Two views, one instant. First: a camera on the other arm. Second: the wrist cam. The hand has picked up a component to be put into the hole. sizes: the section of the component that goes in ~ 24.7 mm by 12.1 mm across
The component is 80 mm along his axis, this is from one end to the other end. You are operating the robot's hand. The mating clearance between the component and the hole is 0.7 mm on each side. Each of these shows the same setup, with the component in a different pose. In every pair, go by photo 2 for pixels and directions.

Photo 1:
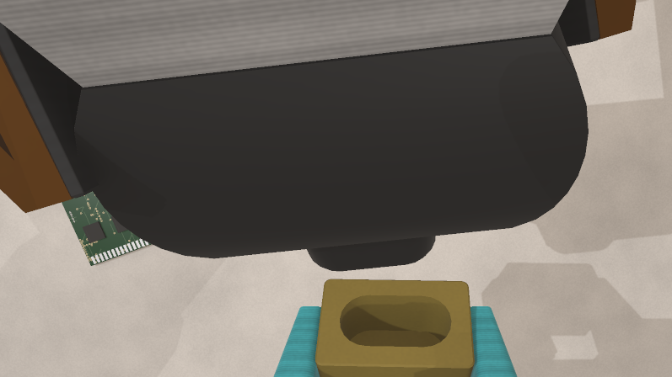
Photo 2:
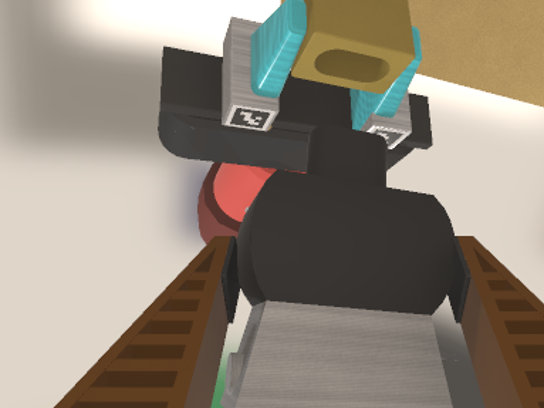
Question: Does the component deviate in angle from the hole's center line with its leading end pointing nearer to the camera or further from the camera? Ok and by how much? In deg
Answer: 4 degrees nearer

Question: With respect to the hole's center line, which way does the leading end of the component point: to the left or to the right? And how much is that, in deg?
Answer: 7 degrees right

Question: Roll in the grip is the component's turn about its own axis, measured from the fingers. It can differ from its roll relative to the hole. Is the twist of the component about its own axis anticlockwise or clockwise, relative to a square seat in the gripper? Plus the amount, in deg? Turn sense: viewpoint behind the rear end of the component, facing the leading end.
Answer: 18 degrees clockwise
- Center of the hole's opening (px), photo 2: x=352, y=66

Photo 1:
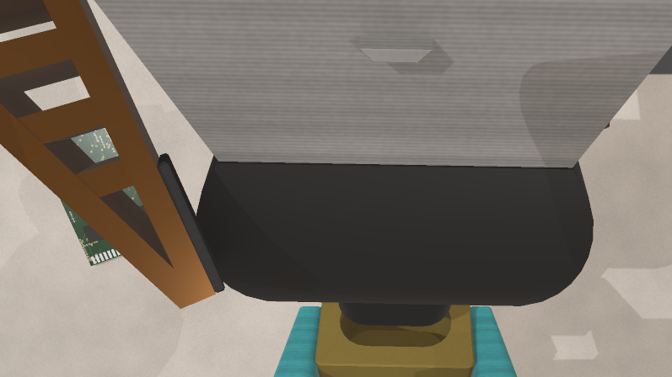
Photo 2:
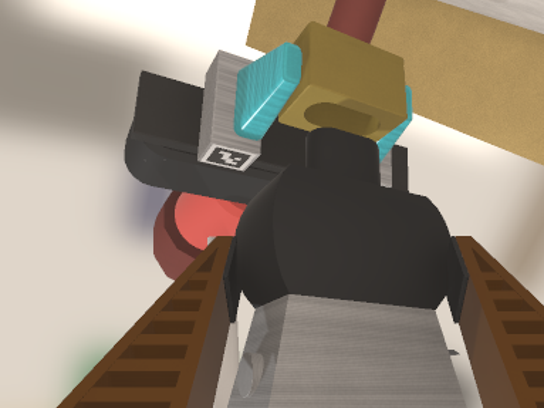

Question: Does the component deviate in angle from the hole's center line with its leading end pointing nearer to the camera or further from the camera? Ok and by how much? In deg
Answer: 0 degrees

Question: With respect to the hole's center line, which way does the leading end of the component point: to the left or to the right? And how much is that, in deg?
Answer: 0 degrees

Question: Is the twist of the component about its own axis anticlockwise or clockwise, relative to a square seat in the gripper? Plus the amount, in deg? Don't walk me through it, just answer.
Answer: 30 degrees clockwise
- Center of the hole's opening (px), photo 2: x=342, y=120
